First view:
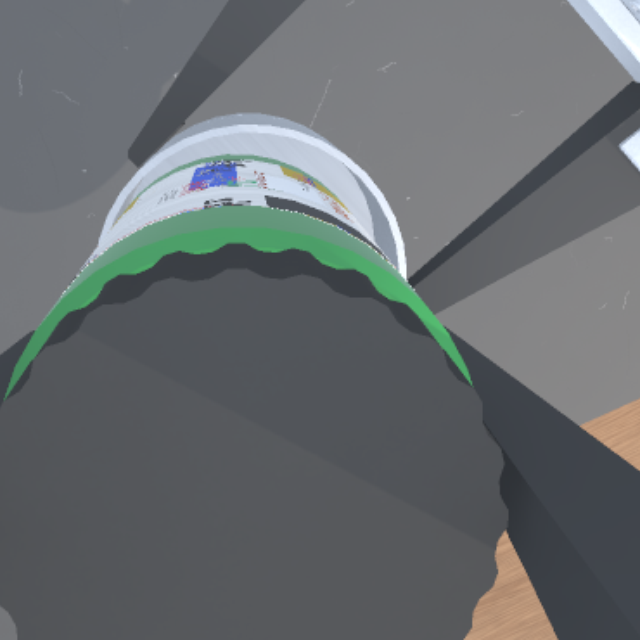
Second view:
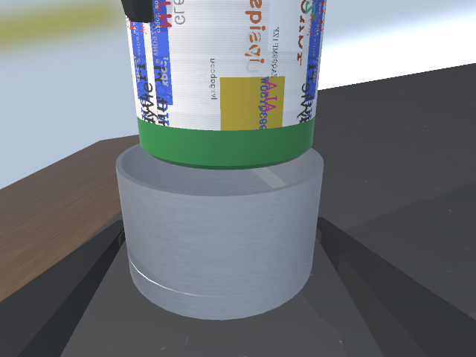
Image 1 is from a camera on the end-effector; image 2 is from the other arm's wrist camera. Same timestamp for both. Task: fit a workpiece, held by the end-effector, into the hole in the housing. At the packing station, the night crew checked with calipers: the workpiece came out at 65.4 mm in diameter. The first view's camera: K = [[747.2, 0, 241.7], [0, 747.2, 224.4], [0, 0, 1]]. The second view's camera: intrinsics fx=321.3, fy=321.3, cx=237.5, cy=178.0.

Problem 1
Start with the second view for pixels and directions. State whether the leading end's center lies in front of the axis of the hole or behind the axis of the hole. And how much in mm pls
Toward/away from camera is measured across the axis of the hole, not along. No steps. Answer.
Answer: Behind, 3 mm
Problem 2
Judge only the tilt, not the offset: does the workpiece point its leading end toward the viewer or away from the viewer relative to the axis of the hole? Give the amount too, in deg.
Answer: Away, 0.3°
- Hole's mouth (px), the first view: (250, 281)
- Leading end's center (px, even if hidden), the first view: (236, 287)
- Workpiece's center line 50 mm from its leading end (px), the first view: (238, 368)
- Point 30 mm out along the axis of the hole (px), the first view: (253, 321)
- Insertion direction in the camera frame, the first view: [-0.01, -0.21, 0.98]
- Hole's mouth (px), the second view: (221, 154)
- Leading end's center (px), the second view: (226, 142)
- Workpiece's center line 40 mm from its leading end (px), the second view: (226, 30)
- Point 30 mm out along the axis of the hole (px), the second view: (220, 73)
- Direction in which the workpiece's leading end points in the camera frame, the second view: [-0.01, 0.93, 0.38]
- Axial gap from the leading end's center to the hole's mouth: 4 mm
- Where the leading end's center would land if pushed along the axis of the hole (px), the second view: (227, 152)
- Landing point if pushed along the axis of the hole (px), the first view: (236, 282)
